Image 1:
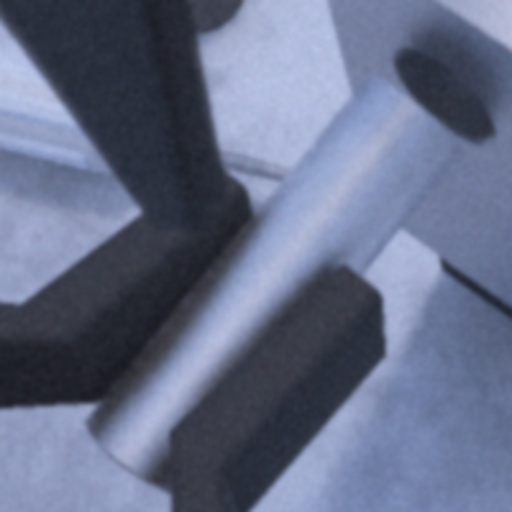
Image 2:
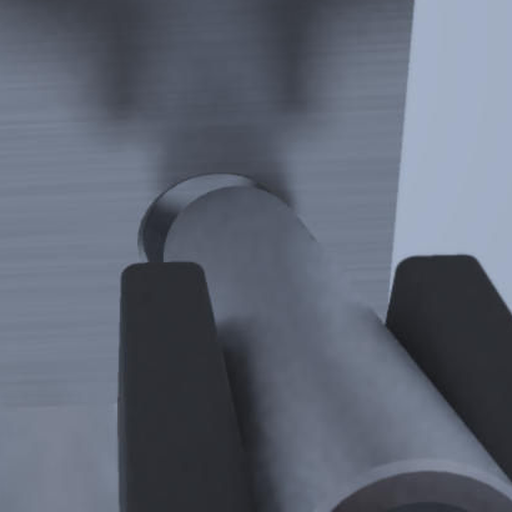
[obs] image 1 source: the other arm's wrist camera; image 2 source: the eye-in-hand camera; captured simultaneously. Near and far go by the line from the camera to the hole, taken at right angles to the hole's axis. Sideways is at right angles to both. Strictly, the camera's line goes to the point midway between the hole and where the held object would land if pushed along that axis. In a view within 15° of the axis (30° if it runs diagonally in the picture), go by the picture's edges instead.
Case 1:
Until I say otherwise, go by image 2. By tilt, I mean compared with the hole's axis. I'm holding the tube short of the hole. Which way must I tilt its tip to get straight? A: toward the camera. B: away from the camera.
A
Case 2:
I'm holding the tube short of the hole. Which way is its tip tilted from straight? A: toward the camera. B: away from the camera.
B
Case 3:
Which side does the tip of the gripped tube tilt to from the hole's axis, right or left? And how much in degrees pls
left, 5.4 deg
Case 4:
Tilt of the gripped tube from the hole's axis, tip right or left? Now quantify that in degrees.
left, 5.4 deg
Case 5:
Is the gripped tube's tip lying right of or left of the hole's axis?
right
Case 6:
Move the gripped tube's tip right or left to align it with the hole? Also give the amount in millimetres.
left, 1.7 mm
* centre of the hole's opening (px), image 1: [444, 97]
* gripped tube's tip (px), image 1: [417, 110]
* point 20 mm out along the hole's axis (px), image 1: [344, 201]
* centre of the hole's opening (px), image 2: [216, 239]
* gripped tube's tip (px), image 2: [236, 256]
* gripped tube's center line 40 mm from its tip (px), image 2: [337, 438]
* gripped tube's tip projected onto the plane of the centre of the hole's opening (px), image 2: [231, 237]
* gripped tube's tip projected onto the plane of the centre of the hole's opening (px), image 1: [435, 92]
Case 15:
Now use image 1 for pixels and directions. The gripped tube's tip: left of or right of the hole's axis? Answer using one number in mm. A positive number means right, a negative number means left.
-1.4
